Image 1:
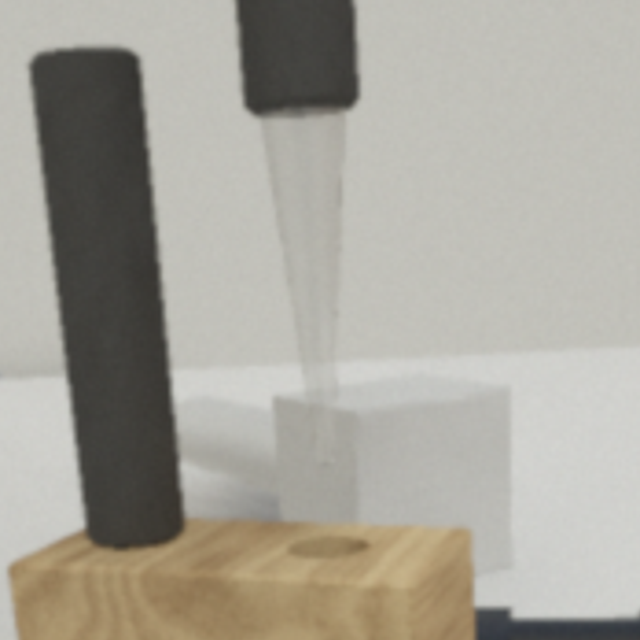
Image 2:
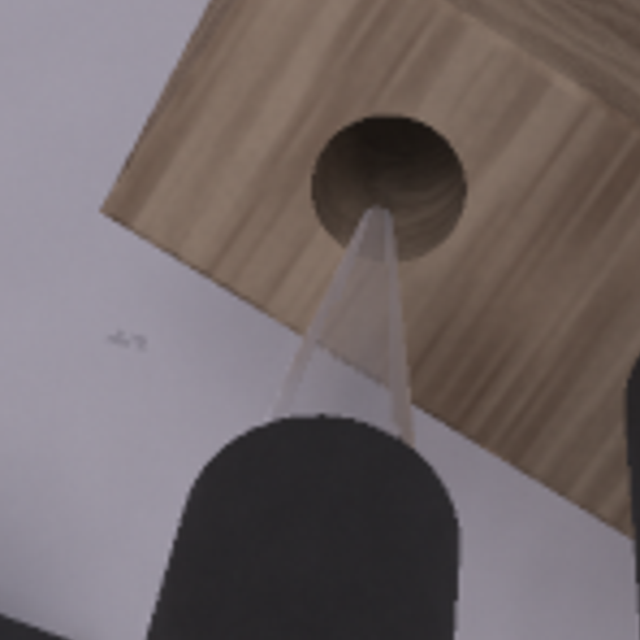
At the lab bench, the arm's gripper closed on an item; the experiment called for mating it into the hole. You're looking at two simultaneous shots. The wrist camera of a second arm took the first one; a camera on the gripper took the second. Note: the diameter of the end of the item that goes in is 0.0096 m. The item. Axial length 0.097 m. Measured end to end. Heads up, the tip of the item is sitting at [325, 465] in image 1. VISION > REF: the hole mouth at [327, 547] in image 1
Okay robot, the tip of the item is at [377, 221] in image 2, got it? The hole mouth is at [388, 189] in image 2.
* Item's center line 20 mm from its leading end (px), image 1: [314, 292]
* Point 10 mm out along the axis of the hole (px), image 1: [322, 466]
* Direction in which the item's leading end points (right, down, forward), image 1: [0.07, 0.95, 0.29]
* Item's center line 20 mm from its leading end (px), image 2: [353, 358]
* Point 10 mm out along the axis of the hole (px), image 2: [379, 241]
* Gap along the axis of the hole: 10.4 mm
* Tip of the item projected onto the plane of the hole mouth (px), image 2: [387, 168]
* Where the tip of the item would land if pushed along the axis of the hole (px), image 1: [330, 550]
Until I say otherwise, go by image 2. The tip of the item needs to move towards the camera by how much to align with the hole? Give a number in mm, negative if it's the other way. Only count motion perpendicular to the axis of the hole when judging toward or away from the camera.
-1.4
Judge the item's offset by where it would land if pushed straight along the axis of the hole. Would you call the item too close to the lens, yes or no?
Yes
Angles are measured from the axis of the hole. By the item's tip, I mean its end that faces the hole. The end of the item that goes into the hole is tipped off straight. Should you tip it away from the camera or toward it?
away
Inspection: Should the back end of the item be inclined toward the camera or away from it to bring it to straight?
The back end should be inclined 2° toward the camera.
